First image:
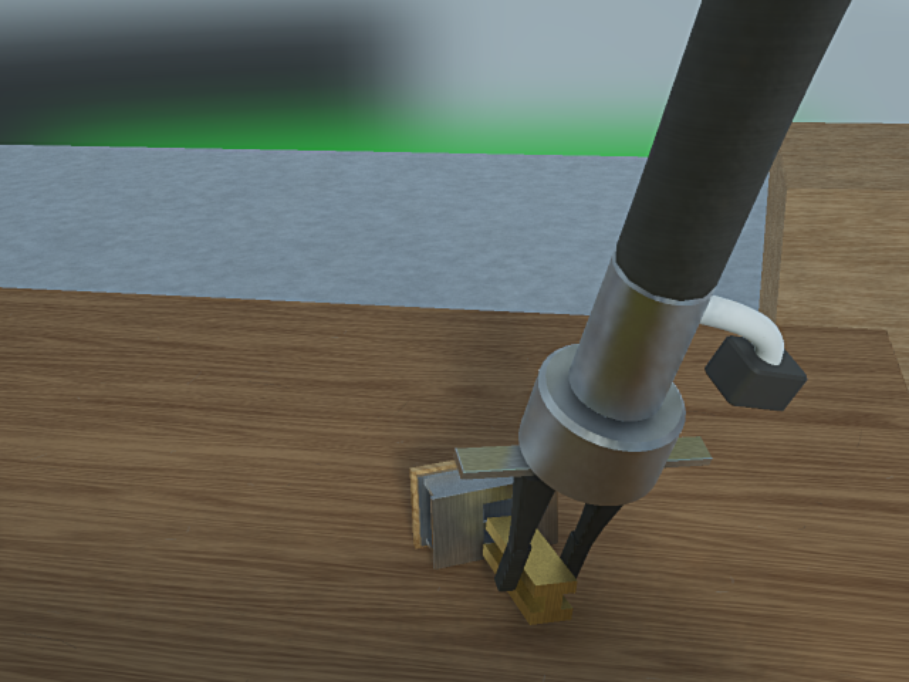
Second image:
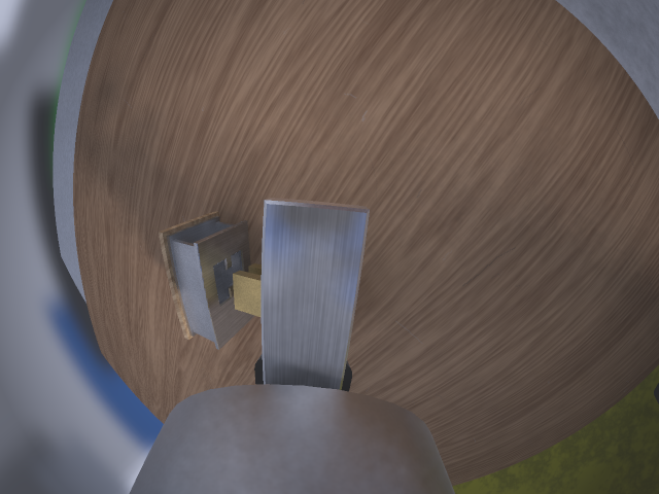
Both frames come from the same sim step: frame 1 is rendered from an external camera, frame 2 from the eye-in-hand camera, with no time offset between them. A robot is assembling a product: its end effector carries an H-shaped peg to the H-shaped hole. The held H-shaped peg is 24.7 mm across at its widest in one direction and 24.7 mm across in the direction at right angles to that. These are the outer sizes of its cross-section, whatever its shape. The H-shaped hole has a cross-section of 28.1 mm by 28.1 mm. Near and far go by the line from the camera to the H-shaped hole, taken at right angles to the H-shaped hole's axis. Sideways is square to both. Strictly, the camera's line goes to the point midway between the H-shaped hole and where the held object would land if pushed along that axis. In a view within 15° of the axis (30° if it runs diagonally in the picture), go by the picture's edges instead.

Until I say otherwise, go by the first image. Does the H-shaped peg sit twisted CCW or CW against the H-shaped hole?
It sits twisted 8° CW.

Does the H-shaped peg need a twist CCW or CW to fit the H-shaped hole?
It needs an 8° twist CCW.

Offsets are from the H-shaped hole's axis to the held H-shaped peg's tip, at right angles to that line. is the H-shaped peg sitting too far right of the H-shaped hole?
no

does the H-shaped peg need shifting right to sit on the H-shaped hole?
yes
